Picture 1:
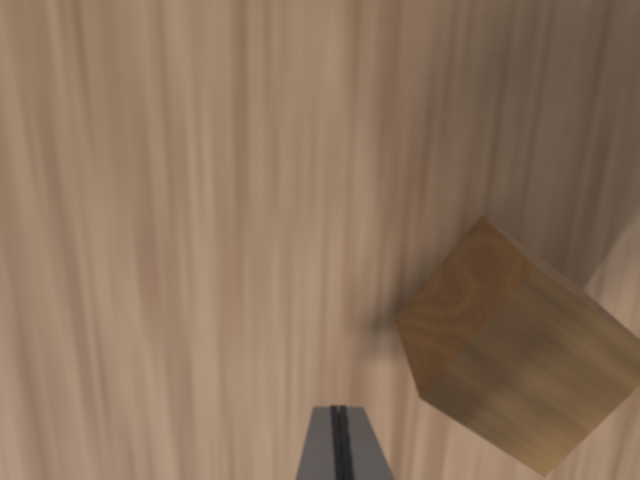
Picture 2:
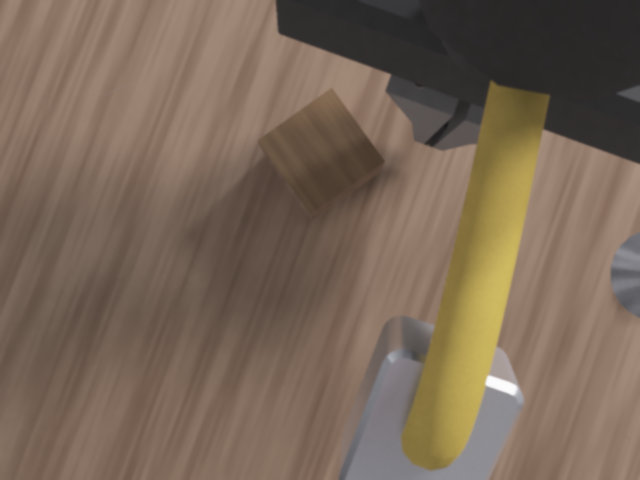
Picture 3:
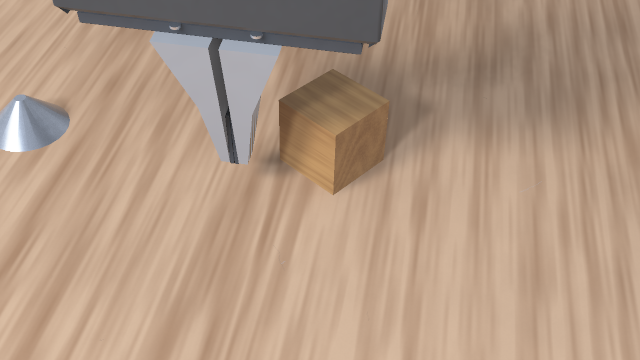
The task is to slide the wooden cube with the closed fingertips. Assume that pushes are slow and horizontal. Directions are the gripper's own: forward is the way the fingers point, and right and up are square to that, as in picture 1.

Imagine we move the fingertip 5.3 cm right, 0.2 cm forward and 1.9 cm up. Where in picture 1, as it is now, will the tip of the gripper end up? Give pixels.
(537, 361)

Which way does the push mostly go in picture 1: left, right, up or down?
right

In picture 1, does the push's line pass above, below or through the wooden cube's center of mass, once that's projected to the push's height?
Below it

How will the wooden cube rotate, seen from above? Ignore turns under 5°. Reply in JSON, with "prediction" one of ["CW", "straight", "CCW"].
{"prediction": "CCW"}
